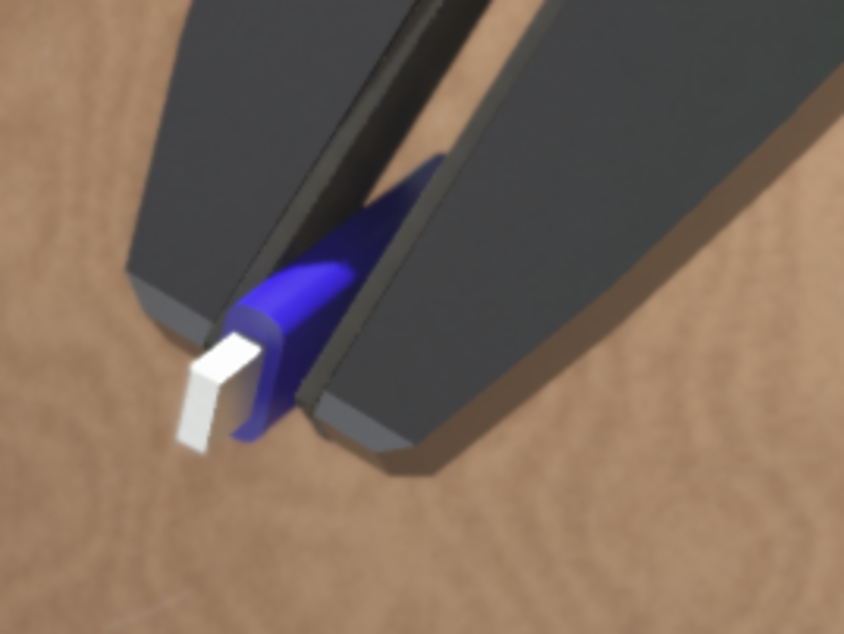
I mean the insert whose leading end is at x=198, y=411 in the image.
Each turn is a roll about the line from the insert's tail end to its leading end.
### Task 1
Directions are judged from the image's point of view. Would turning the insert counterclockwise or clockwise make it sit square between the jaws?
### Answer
Clockwise
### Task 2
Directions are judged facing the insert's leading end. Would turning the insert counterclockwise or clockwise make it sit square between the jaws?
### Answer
Clockwise
